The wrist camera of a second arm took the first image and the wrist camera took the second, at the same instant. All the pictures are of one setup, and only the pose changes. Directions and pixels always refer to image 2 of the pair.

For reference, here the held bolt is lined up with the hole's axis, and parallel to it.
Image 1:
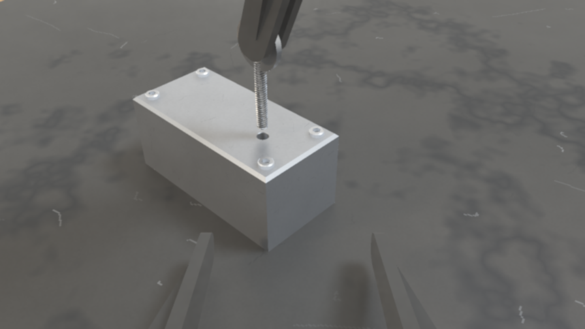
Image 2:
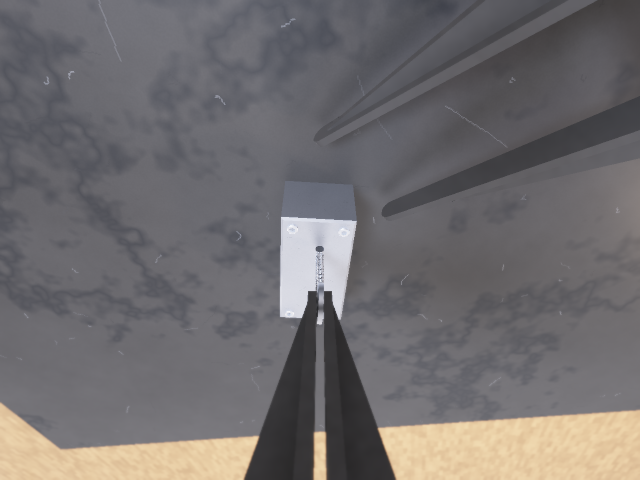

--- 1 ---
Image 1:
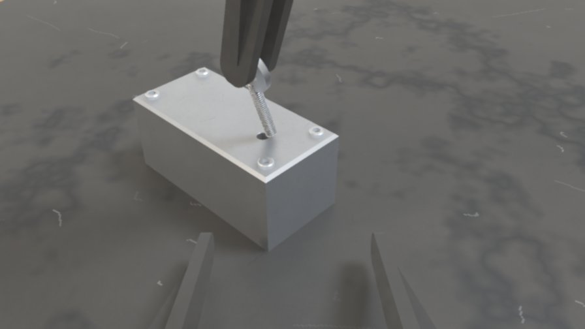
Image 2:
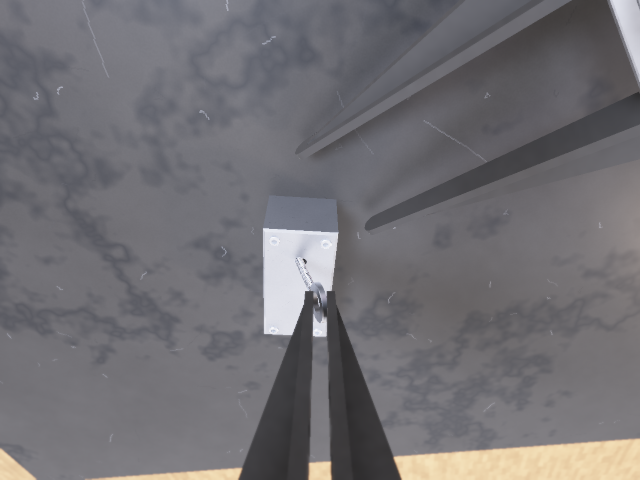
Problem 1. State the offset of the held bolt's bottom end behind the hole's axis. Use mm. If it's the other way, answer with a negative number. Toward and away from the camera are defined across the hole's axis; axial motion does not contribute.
-2

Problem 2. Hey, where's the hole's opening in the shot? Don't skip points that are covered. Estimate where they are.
[302, 262]

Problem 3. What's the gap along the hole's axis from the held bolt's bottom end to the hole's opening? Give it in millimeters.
1 mm

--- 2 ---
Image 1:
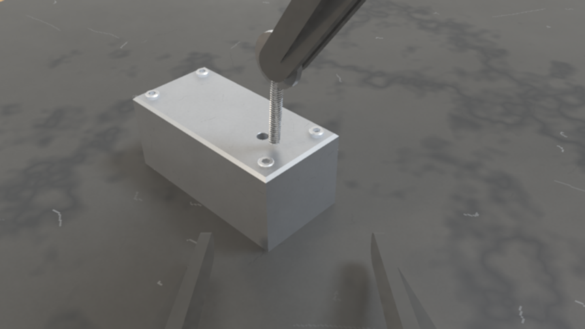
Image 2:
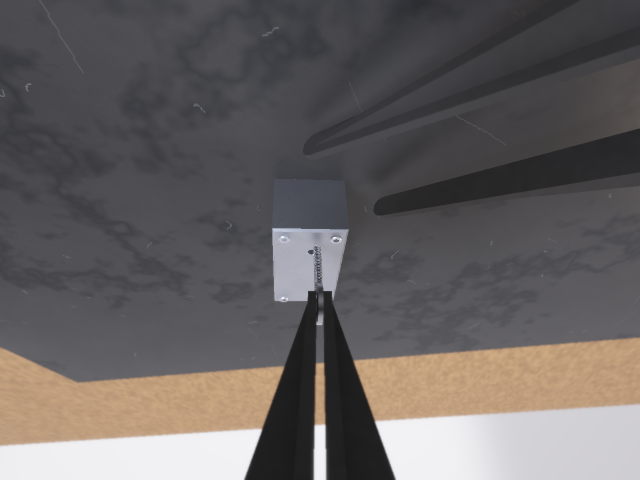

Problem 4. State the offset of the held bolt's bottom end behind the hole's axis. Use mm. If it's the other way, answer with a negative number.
-7

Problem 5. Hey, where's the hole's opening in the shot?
[311, 252]

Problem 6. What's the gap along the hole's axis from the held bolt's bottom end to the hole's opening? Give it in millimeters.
2 mm

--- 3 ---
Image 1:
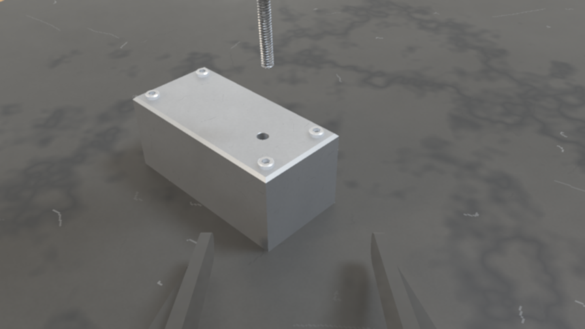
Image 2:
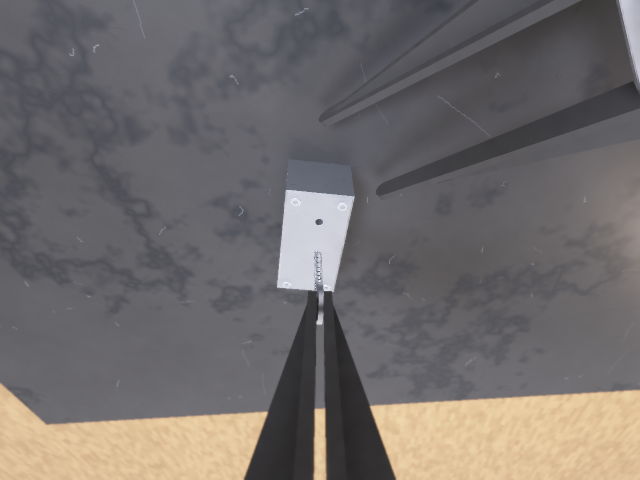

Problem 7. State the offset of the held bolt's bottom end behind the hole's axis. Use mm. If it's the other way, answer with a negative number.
-2

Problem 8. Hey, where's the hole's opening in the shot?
[319, 222]

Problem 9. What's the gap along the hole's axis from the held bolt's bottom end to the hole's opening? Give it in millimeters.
27 mm

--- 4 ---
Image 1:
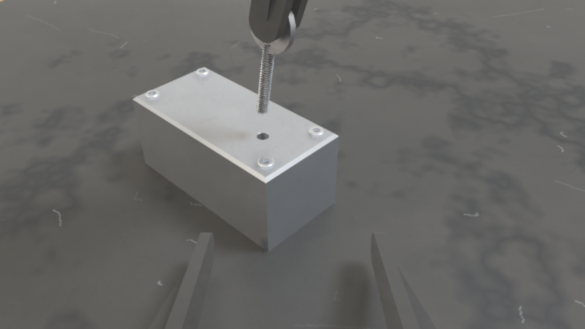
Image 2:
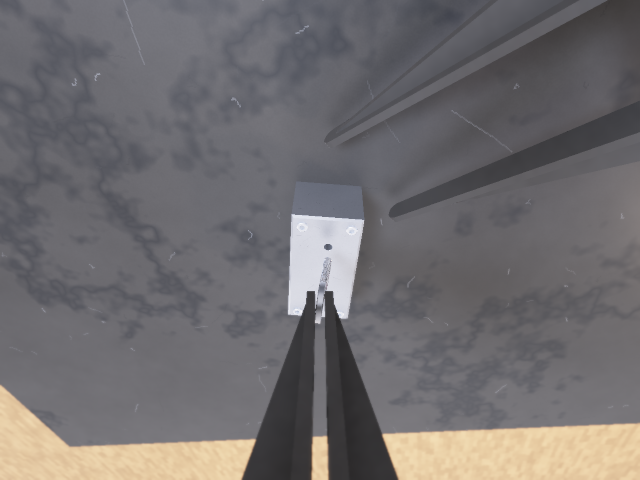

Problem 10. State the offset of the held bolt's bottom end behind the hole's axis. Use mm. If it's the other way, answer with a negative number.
0

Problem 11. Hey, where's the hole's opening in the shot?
[328, 247]

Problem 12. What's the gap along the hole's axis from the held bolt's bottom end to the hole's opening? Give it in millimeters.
10 mm

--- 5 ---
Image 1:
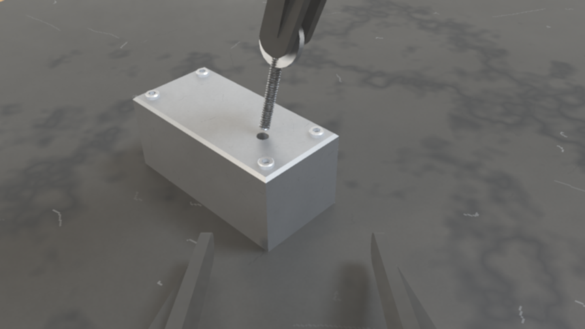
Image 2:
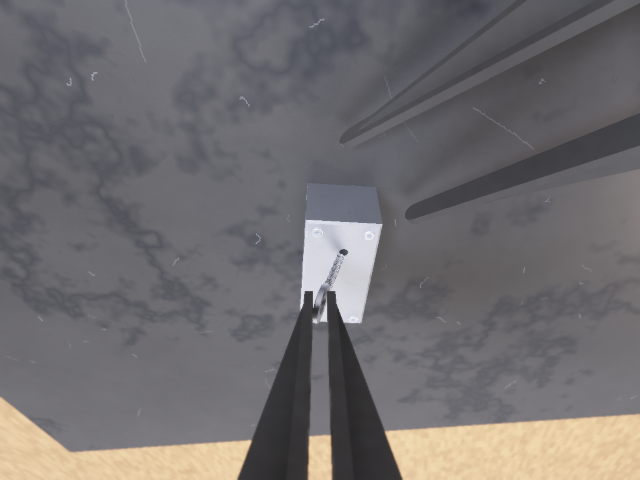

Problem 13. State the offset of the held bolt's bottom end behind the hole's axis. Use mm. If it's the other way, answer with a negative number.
1

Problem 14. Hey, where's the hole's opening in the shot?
[343, 252]

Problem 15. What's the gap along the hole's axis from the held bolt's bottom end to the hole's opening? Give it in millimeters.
2 mm
